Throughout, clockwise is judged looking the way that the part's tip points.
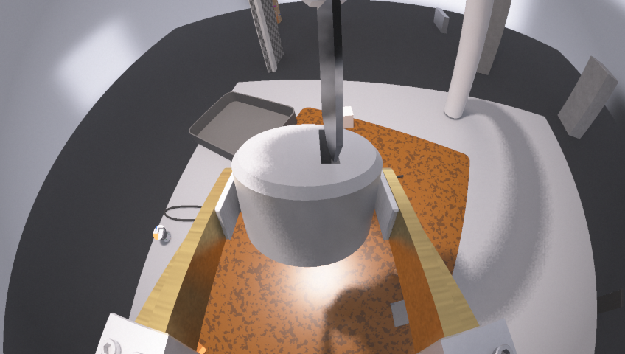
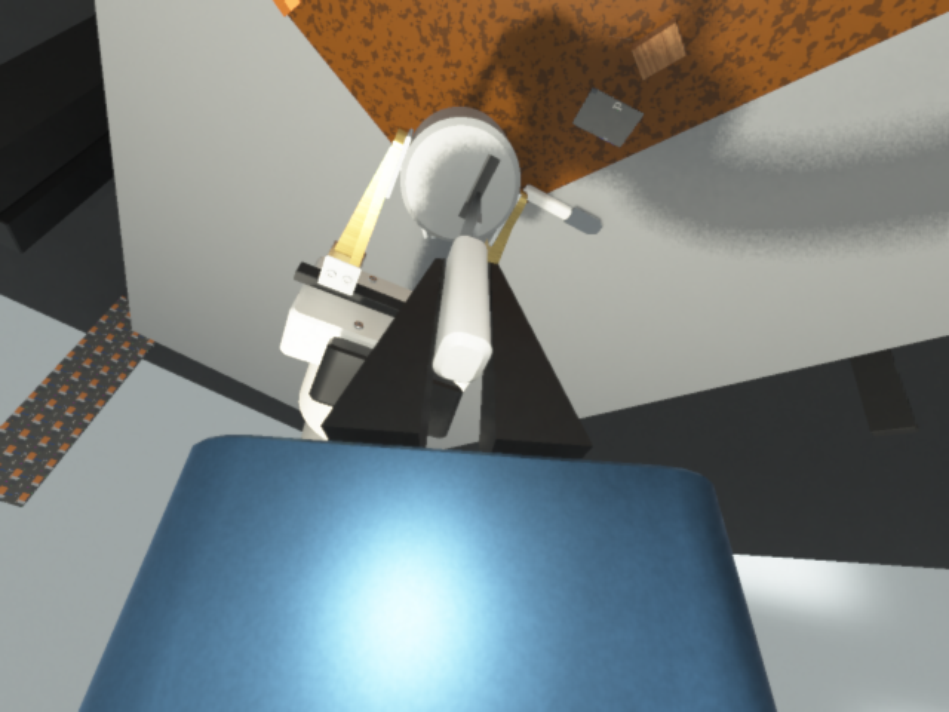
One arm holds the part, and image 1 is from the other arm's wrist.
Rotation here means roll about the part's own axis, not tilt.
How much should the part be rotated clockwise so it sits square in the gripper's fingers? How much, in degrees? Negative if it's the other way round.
-16
